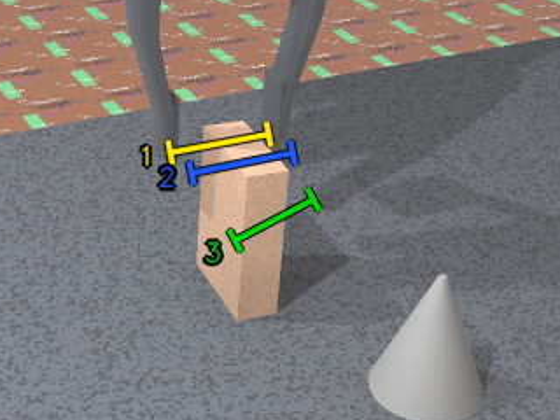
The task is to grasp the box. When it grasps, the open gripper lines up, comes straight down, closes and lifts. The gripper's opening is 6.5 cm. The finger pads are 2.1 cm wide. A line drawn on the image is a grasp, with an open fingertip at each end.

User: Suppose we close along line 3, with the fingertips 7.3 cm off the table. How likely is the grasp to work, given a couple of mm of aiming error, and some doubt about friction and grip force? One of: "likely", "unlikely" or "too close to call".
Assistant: unlikely
